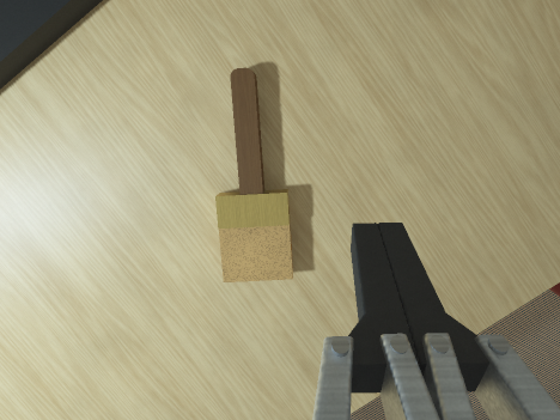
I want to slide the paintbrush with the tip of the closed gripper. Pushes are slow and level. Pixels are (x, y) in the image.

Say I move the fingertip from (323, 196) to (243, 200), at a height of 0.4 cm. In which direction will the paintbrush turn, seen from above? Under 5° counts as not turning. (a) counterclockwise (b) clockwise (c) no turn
c
